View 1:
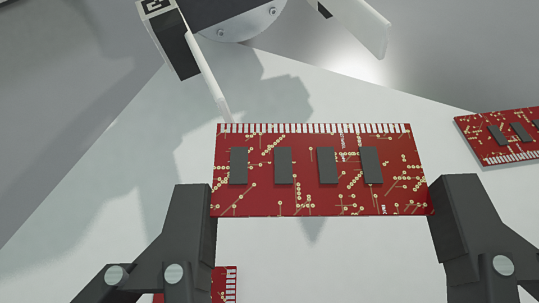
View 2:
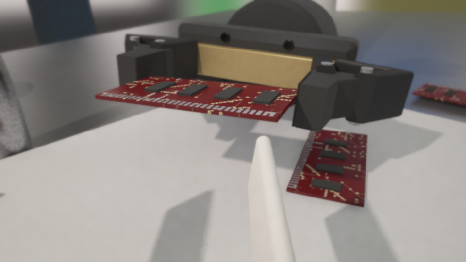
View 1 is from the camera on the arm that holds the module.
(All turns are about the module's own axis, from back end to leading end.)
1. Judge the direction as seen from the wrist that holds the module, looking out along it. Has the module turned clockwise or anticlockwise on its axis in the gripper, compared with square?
clockwise
